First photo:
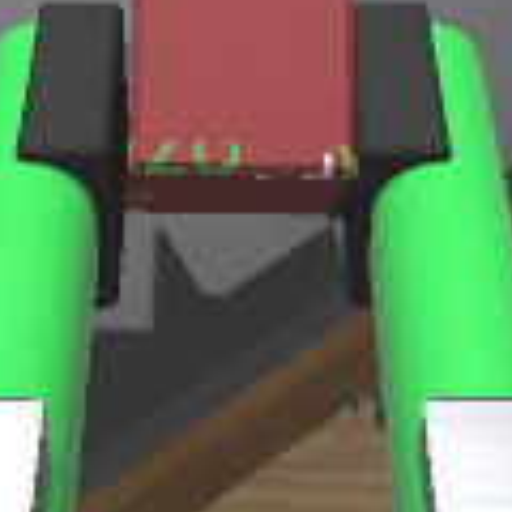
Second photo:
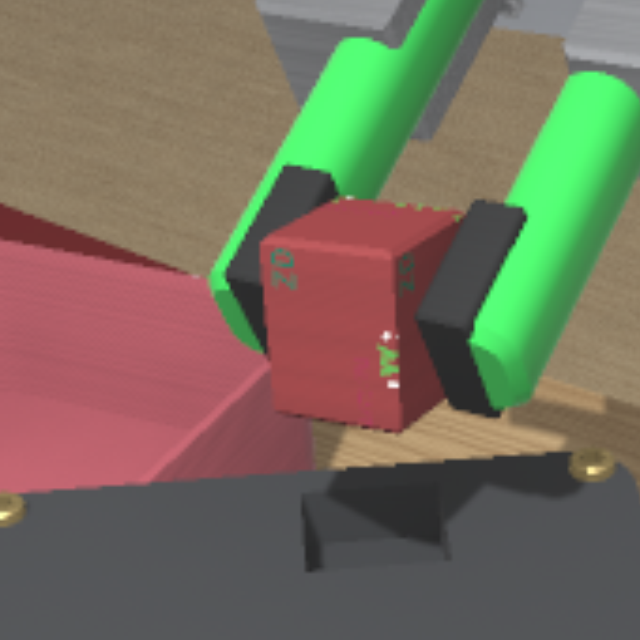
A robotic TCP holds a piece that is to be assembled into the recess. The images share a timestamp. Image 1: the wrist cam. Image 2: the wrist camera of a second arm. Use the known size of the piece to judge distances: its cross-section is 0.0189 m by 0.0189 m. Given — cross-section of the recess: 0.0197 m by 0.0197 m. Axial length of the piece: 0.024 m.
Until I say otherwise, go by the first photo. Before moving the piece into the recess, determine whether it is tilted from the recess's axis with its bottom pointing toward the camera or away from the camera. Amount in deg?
Away, 6.5 deg

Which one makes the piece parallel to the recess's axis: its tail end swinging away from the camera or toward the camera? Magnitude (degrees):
Away, 6.5 deg

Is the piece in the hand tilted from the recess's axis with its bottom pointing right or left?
Left

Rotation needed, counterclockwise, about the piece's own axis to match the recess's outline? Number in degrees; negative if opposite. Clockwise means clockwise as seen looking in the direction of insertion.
+33.2

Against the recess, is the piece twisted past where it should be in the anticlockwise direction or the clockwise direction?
clockwise

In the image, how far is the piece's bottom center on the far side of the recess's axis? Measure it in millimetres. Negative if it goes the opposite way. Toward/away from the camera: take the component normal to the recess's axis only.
0

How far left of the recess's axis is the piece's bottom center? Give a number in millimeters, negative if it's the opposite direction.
+1

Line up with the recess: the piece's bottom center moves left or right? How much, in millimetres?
Right, 1 mm
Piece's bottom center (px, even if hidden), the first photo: (224, 117)
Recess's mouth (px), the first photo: (236, 177)
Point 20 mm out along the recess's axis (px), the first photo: (237, 121)
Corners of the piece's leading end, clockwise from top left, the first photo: (140, 30), (309, 34), (312, 207), (134, 204)
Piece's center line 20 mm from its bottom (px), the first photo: (241, 69)
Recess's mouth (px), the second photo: (374, 525)
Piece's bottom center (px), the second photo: (373, 400)
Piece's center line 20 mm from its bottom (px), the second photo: (364, 250)
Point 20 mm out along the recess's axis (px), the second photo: (367, 398)
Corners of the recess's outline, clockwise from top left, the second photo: (300, 492), (438, 482), (452, 560), (305, 571)
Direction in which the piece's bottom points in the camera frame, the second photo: [0.06, 0.85, 0.53]
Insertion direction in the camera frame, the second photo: [0.06, 0.77, 0.64]
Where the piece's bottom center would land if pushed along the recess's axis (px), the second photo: (380, 529)
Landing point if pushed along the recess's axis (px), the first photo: (225, 174)

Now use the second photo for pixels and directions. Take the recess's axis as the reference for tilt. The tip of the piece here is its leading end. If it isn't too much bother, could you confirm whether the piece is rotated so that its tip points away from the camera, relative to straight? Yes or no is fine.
No
